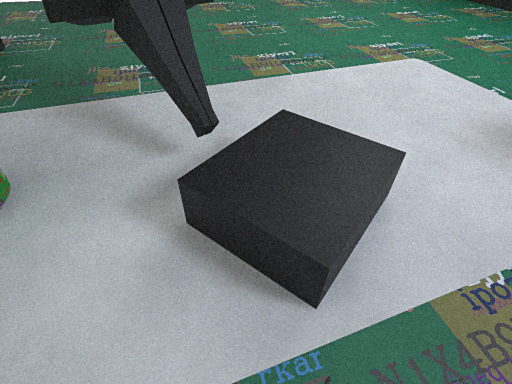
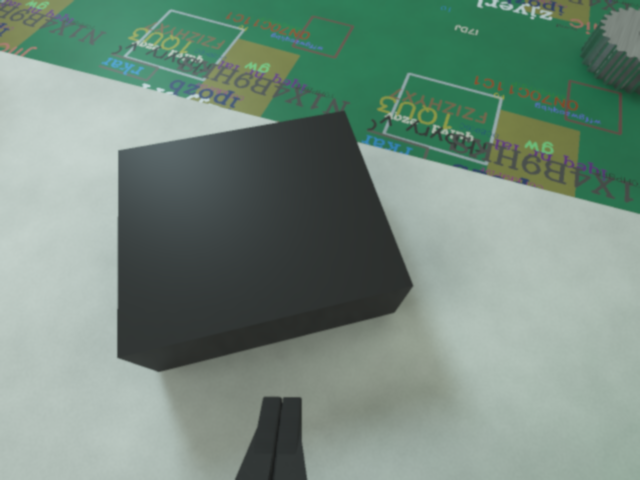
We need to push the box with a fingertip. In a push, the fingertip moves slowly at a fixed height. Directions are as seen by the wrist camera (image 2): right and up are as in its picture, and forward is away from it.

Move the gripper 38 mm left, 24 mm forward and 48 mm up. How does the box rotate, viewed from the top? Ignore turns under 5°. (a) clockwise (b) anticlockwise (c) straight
a

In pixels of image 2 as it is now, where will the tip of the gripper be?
(189, 260)

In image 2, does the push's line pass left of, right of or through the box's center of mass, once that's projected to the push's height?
Left of it
